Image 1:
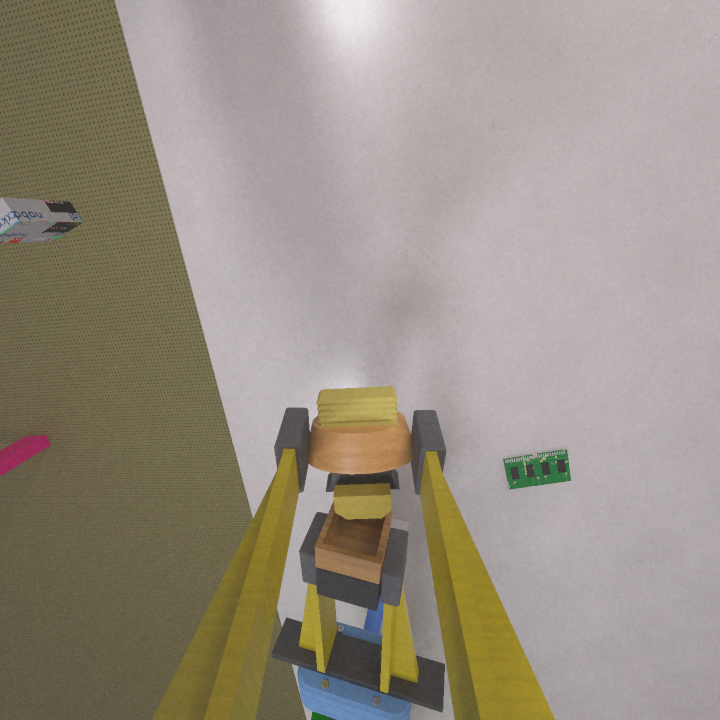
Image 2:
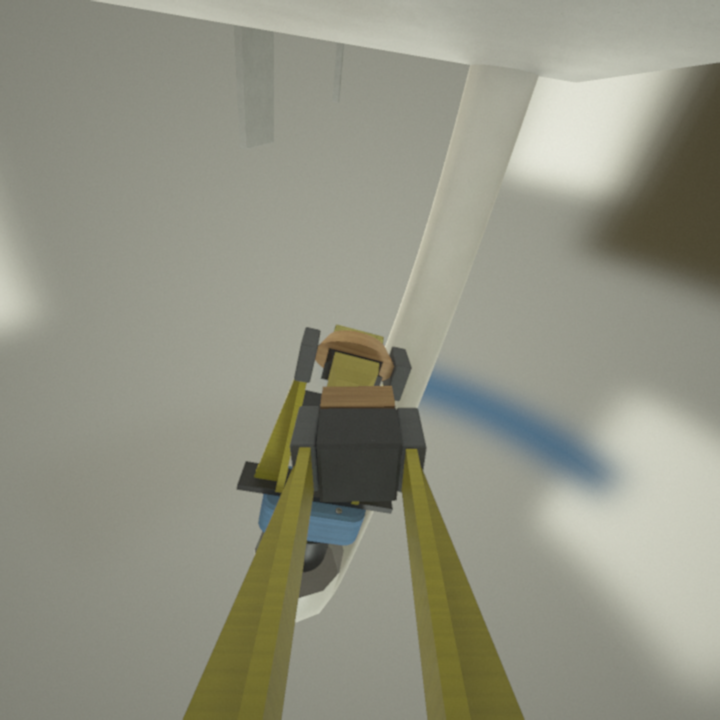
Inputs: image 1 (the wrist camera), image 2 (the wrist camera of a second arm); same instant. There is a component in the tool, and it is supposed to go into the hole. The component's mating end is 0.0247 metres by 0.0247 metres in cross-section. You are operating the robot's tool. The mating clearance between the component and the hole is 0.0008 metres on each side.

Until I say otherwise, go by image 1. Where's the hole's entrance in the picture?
(356, 526)
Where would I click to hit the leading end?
(364, 505)
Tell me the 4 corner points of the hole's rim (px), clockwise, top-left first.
(339, 500), (386, 511), (376, 556), (322, 543)
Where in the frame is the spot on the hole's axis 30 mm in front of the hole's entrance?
(357, 483)
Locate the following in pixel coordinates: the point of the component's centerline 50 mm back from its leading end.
(358, 414)
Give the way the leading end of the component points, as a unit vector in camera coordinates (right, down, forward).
[0.06, 0.93, 0.37]
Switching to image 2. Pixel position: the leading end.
(348, 394)
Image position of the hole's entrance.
(357, 413)
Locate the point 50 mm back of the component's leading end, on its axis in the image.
(356, 344)
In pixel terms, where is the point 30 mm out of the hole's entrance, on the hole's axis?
(355, 379)
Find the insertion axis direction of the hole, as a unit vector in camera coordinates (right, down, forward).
[0.03, 0.50, -0.86]
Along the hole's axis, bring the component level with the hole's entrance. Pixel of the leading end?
(348, 415)
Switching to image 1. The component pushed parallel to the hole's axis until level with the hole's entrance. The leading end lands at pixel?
(363, 530)
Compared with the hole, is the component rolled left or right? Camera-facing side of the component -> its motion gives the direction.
Right
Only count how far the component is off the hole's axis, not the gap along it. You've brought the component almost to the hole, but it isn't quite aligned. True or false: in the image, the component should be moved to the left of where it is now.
True
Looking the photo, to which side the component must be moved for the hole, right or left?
Left
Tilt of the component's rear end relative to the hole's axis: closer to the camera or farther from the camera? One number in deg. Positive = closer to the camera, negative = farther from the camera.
-5
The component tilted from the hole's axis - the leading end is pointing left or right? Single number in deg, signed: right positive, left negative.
+5
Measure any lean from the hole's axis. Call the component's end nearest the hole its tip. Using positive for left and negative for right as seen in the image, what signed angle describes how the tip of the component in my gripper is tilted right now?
-5°
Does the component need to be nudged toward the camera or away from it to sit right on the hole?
Away from it
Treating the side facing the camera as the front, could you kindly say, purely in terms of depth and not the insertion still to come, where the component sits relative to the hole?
In front of it
